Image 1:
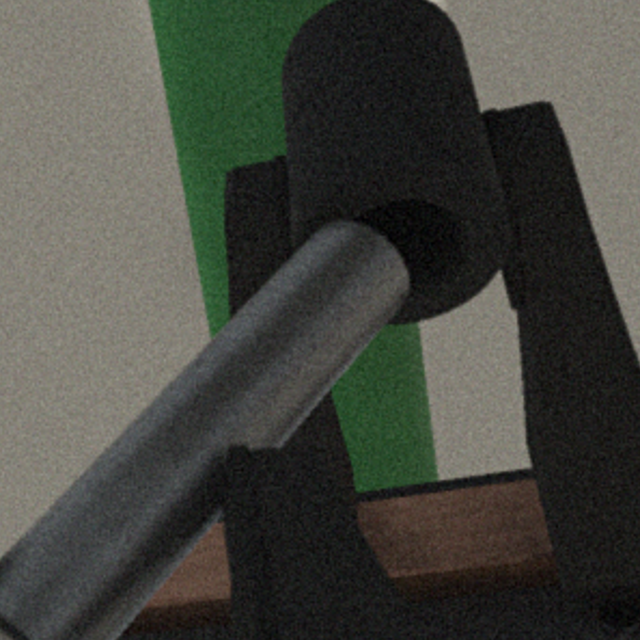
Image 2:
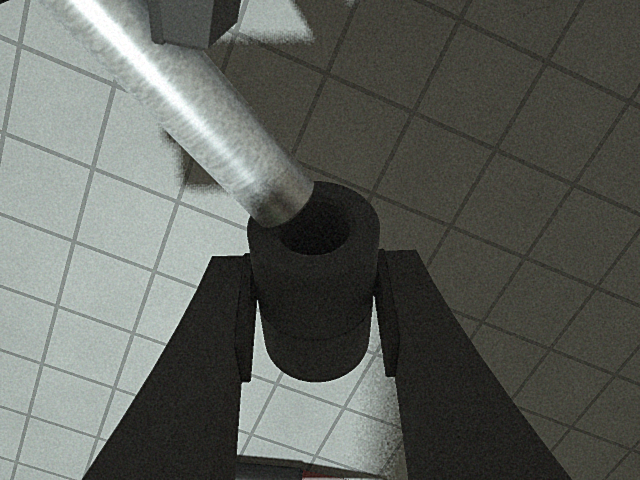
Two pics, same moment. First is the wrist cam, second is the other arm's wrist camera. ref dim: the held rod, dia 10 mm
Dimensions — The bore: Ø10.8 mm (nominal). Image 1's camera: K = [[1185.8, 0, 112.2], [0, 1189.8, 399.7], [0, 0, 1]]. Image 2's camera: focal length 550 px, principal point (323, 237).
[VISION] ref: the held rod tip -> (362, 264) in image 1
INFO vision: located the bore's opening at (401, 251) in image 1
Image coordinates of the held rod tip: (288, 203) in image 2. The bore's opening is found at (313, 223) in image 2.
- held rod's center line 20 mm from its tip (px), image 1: (235, 403)
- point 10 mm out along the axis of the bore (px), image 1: (414, 328)
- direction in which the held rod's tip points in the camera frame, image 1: [0.62, -0.62, 0.49]
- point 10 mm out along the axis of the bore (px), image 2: (311, 171)
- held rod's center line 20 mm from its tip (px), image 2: (190, 97)
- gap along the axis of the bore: 2.6 mm
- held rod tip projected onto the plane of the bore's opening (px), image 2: (289, 216)
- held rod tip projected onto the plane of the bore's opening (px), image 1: (359, 245)
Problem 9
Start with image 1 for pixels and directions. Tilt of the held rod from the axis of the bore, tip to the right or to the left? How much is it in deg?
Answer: 34° right
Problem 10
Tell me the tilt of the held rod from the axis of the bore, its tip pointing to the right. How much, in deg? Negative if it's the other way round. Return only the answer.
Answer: 34
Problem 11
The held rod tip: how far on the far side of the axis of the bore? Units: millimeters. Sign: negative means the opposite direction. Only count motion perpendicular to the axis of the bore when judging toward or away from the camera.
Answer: -1.6
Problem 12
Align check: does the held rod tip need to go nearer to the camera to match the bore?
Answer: no
